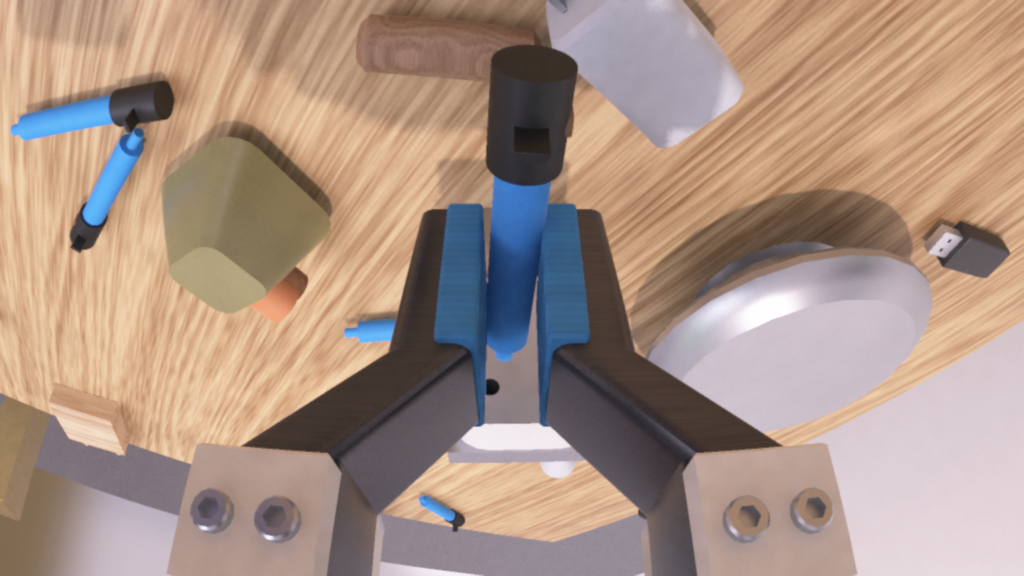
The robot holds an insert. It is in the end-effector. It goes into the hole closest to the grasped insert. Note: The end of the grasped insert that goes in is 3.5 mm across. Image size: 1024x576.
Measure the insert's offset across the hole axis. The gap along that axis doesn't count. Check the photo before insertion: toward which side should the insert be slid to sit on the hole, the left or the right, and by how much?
The left, 3 mm
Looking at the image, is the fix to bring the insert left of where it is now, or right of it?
The fix is to bring it left.
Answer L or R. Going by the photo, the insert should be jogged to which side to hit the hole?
L
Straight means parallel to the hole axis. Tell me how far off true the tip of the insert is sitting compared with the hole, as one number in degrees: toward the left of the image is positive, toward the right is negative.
2.7°
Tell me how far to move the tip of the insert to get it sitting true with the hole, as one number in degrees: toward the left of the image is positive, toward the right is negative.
-2.7°
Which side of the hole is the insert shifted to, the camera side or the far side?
The far side, 2 mm.
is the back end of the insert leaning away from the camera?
yes
